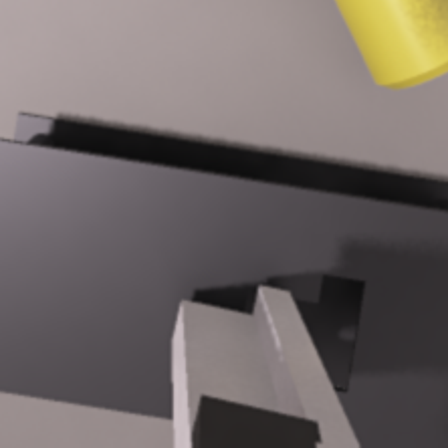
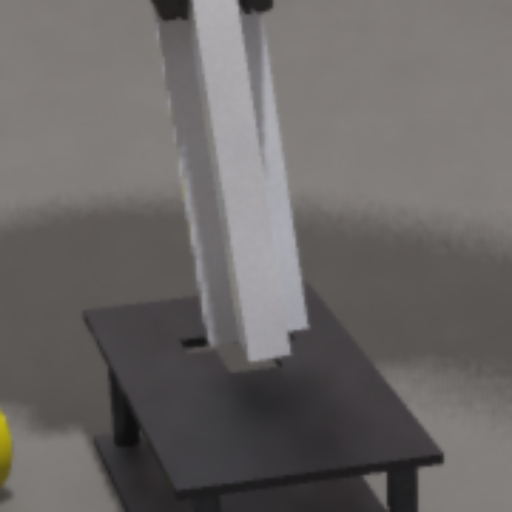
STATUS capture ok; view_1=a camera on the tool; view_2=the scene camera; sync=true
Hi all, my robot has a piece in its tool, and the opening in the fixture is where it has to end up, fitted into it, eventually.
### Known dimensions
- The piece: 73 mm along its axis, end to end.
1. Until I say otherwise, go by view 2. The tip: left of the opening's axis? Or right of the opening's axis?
Right
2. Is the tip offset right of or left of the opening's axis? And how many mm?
3 mm right
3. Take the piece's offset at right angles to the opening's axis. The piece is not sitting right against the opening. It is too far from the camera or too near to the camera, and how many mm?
Too near to the camera, by 12 mm.
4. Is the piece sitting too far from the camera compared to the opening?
No
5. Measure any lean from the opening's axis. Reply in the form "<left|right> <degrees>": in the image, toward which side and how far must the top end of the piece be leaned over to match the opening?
right 5
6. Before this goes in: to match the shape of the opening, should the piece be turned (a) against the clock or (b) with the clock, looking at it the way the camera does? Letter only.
a
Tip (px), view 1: (227, 332)
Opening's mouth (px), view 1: (300, 327)
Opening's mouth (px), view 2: (244, 351)
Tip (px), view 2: (262, 343)
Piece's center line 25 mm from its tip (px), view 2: (240, 202)
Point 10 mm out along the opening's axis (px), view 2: (241, 296)
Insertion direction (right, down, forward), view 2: [0.06, 0.91, 0.42]
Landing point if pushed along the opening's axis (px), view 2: (264, 374)
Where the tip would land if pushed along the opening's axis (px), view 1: (227, 319)
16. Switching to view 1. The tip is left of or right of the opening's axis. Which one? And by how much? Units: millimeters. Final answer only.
12 mm left
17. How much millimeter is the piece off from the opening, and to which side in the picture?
12 mm to the left
